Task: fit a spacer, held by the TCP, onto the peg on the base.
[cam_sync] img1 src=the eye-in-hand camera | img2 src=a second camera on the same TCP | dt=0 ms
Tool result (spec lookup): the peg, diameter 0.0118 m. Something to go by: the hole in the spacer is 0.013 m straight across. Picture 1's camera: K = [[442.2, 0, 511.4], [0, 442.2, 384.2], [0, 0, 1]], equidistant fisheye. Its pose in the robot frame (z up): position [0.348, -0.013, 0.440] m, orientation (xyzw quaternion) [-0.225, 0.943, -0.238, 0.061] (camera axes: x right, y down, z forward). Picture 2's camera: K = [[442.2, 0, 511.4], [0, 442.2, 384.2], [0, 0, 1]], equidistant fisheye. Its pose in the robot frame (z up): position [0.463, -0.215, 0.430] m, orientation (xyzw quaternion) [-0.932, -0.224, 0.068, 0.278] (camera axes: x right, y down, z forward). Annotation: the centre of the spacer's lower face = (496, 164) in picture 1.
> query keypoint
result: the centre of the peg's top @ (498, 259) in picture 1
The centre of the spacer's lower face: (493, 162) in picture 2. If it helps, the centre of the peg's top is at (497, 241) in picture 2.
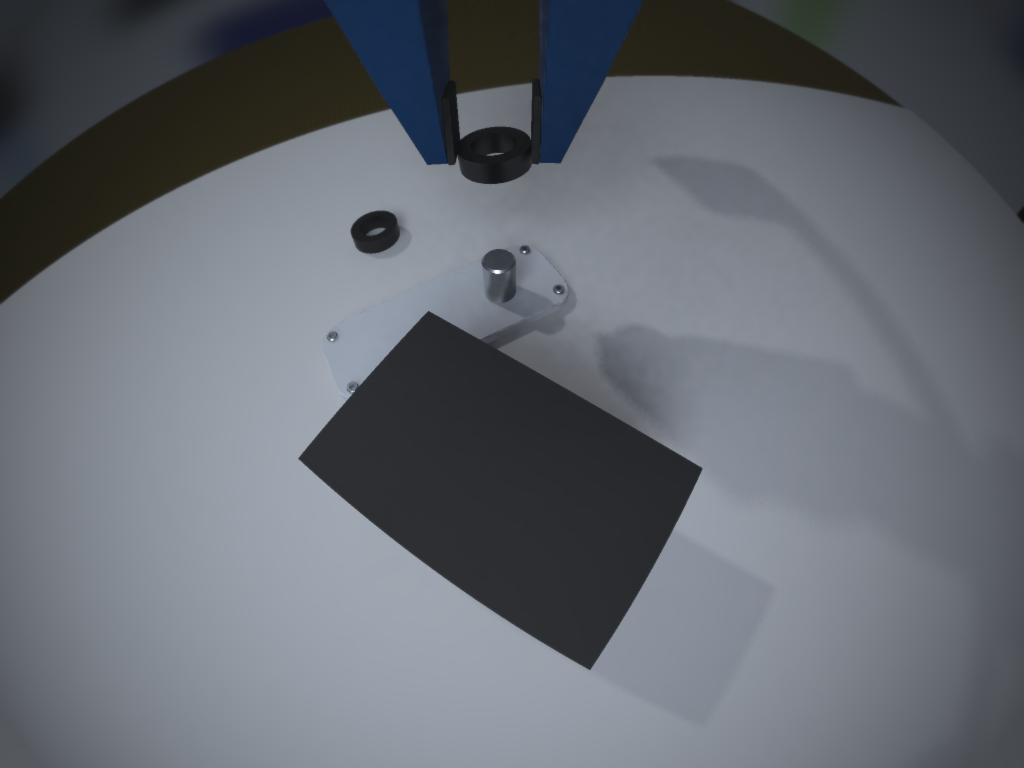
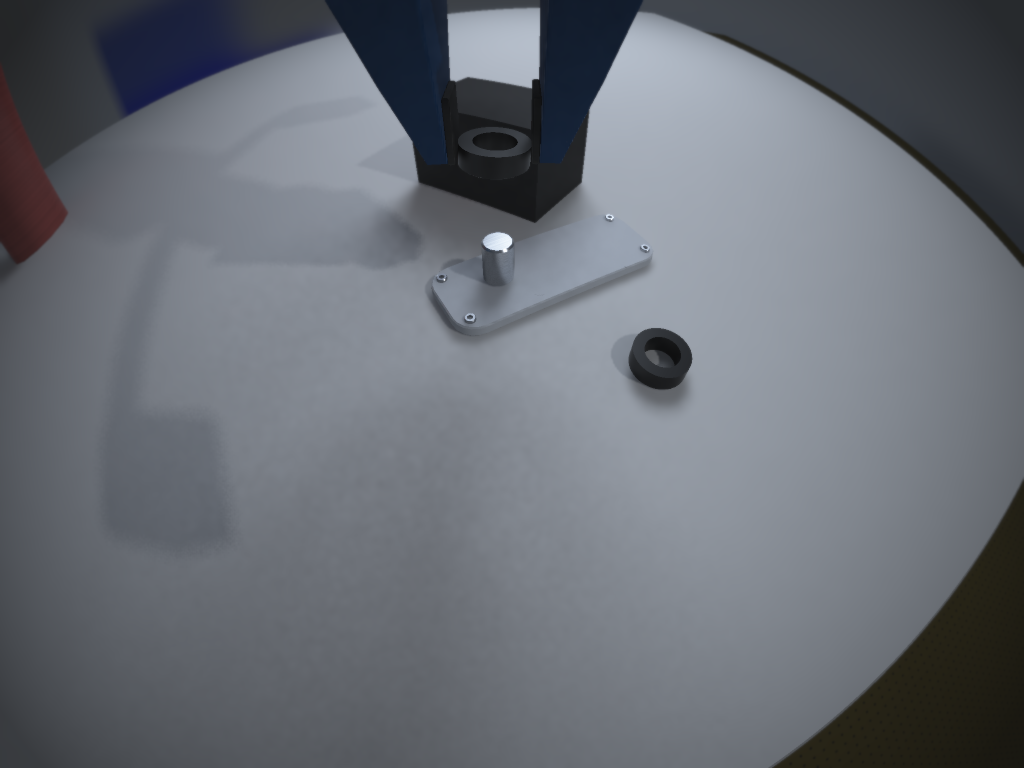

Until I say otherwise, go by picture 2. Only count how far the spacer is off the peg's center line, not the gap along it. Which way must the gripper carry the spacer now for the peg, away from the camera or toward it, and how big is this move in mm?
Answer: Away from the camera, 5.8 mm.
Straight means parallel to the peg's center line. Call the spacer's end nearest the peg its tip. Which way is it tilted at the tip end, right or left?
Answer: left
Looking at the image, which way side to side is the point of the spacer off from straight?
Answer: Left
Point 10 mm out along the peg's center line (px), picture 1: (497, 238)
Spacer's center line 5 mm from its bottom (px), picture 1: (494, 150)
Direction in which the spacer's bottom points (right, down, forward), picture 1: [0.08, 0.47, 0.88]
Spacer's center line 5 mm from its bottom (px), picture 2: (494, 147)
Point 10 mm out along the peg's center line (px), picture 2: (496, 218)
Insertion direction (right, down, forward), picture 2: [0.00, 0.55, 0.84]
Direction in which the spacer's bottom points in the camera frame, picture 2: [-0.07, 0.55, 0.83]
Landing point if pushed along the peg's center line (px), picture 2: (496, 251)
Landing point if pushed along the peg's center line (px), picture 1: (499, 247)
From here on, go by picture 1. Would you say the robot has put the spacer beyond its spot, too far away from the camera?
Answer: Yes
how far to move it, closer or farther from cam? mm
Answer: closer, 5.8 mm
